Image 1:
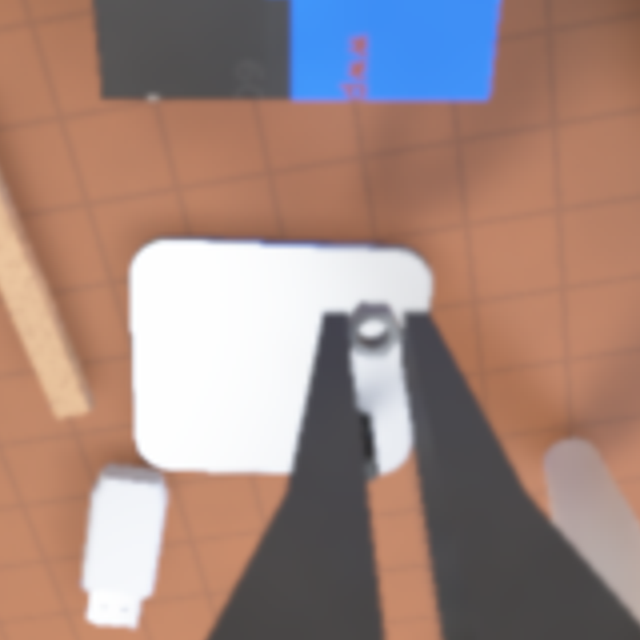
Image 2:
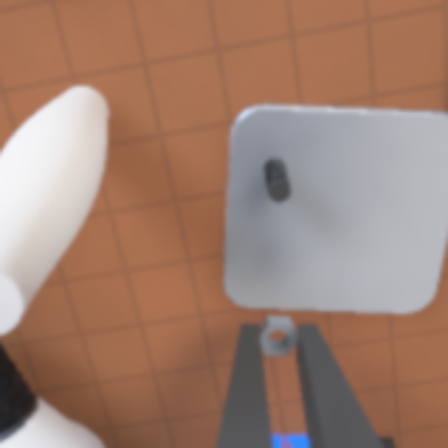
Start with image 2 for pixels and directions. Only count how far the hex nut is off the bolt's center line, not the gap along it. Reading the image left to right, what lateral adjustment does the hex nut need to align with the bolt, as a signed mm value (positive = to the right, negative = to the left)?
+7 mm
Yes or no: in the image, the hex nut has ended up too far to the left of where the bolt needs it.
Yes
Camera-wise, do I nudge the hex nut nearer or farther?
nearer
